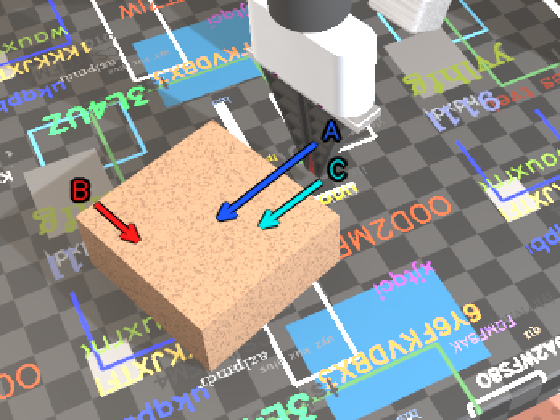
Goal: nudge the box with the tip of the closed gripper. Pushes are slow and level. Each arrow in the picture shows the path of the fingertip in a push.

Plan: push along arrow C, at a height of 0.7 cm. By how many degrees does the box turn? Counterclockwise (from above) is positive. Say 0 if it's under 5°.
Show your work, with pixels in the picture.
The push goes from [319, 182] to [262, 225].
In the picture, it goes mostly left.
The center of mass is at [211, 239]. Projected to the push's height, it's at [214, 255].
The push's line passes through the center of mass.
Pushing left, through the center of mass, slides it with almost no turn.
Answer: 0
